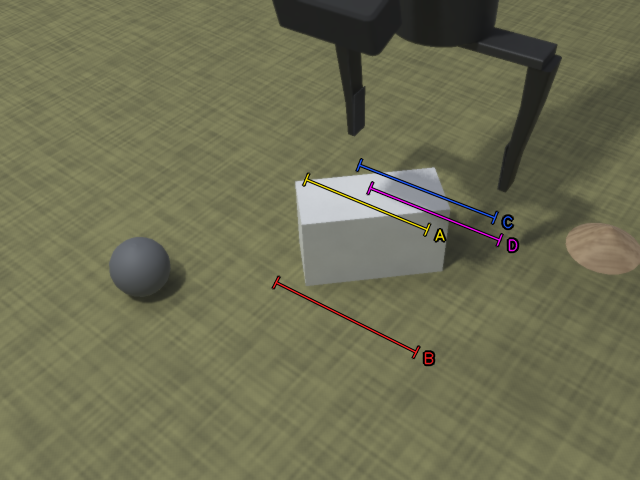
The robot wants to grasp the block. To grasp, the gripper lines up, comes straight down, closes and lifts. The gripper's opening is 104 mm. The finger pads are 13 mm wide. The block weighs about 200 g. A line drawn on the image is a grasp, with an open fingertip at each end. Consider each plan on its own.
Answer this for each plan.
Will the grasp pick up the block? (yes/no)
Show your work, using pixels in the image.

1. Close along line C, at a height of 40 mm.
Open fingertips: (359, 165) and (494, 217)
Way in: clear.
The fingers overlap it by 17 mm from their tips.
They meet a corner or a slope.
That's too steep for friction to hold.
Answer: no

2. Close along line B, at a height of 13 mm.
Open fingertips: (276, 282) and (416, 352)
Way in: clear.
Between the pads: nothing. They close 10 mm to the side of it.
Answer: no
